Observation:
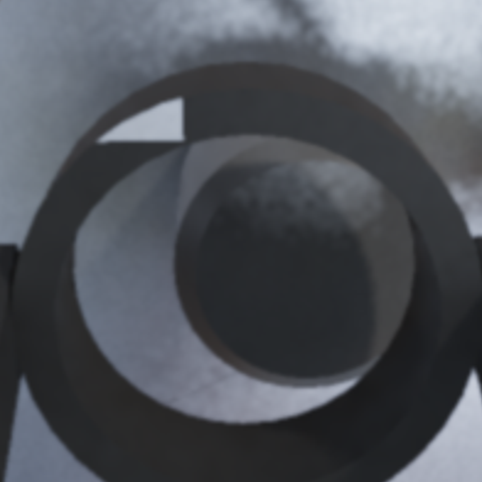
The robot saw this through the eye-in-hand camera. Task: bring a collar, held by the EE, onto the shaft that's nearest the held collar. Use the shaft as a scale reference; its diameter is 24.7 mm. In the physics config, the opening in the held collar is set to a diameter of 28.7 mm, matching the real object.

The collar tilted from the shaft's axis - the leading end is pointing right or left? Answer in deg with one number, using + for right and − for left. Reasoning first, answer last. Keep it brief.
Leading end at (244, 271)
10 mm back along its center line: (247, 317)
If it were straight, that would be at (248, 317)
The difference has a component of 0.9 px left
At about 13.16 px/mm, that's 0.9 / 13.16 = 0.1 mm
Its tail end leans asin(0.1 / 10) = 1° that way, so its leading end points right
So: 1
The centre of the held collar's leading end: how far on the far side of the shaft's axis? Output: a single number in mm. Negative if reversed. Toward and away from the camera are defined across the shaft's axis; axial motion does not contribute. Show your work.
Leading end at (244, 271), shaft at (311, 274)
Gap along the axis ≈ 4.3 mm
Pushed straight on, it lands at (242, 255)
Its miss has a component of 31.3 px to the near side
Scale that way ≈ 10.6 px/mm
Offset = 31.3 / 10.6 = 3.0 mm
So: -3.0
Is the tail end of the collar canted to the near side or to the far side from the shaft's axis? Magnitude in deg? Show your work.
Leading end at (244, 271)
10 mm back along its center line: (247, 317)
If it were straight, that would be at (248, 317)
The difference has a component of 0.2 px to the near side
At about 12.17 px/mm, that's 0.2 / 12.17 = 0.0 mm
Its tail end leans asin(0.0 / 10) = 0° that way
So: 0°
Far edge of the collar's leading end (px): (278, 450)
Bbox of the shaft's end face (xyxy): [196, 161, 427, 377]
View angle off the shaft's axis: 21°
